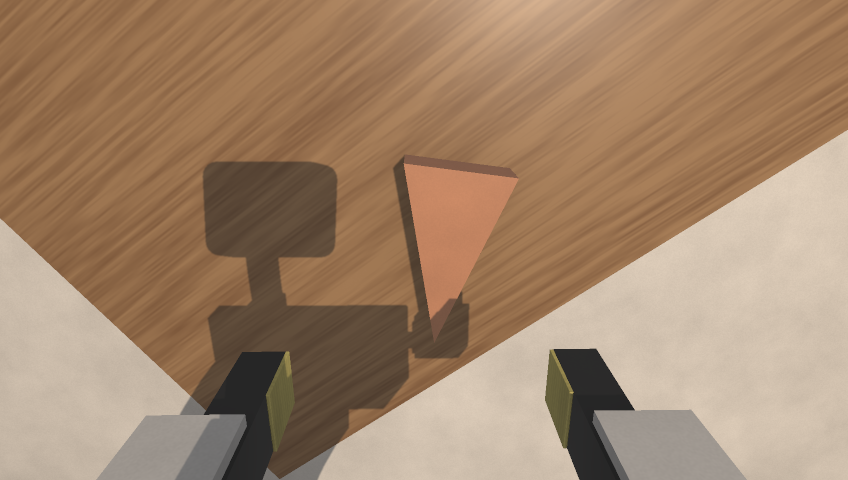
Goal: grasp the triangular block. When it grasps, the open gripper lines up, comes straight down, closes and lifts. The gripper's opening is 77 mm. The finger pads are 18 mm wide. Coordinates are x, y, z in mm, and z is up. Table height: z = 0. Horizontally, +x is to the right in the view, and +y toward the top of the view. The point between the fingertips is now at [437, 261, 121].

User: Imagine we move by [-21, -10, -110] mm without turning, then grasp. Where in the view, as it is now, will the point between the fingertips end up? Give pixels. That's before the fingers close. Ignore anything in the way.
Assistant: [379, 266]

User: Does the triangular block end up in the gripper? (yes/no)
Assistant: no

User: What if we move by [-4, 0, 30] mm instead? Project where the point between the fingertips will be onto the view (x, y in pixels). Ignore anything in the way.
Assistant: [405, 449]

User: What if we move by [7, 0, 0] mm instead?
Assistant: [444, 375]

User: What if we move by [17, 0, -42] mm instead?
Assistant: [462, 310]

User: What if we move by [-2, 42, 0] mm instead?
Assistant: [413, 246]

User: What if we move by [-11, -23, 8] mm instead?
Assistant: [383, 457]

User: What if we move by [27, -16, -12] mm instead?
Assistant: [500, 395]

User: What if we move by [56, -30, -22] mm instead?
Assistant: [573, 407]
